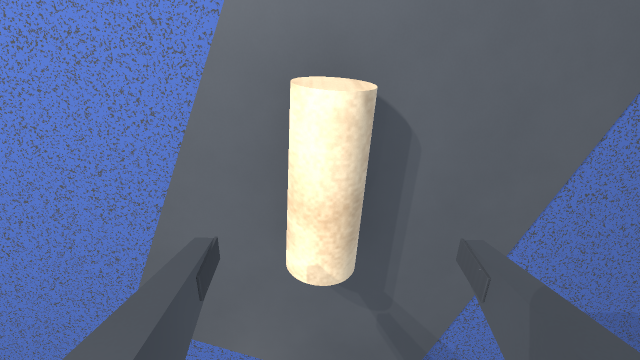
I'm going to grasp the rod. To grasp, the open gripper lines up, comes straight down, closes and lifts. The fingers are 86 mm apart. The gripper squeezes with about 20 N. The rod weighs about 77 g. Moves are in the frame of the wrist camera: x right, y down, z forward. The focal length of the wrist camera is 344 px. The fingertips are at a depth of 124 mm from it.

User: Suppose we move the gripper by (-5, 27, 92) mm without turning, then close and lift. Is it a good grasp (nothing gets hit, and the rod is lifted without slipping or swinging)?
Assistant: No

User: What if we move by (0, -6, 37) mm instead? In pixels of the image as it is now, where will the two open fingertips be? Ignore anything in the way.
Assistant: (242, 219) and (426, 221)

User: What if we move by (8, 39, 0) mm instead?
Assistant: (240, 357) and (479, 357)

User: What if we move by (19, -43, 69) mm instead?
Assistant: (288, 145) and (441, 147)

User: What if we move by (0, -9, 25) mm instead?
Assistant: (236, 215) and (435, 217)

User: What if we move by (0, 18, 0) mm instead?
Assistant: (219, 299) and (457, 300)
